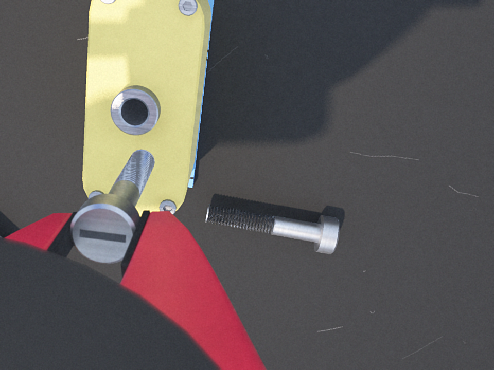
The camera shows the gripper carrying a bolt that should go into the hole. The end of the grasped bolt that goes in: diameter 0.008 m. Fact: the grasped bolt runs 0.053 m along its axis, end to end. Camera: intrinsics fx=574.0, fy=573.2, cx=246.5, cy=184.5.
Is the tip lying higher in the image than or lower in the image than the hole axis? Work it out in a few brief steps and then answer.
Tip at (142, 160), hole at (134, 112)
Gap along the axis ≈ 1.4 mm
Pushed straight in, it lands at (143, 159)
Its miss has a component of 46.8 px down in the image
Scale that way ≈ 3.12 px/mm
Offset = 46.8 / 3.12 = 15.0 mm
Answer: lower
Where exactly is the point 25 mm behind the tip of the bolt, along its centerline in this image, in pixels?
(127, 190)
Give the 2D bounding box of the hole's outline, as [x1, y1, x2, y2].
[120, 99, 147, 126]
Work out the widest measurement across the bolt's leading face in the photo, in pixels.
25
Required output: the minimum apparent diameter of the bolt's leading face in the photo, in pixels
23
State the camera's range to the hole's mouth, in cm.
18.0 cm
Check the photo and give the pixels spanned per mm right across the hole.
3.3
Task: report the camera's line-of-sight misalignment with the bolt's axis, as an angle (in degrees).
21
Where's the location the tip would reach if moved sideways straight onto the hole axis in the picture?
(133, 113)
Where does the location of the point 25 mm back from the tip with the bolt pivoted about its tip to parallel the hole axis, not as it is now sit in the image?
(127, 190)
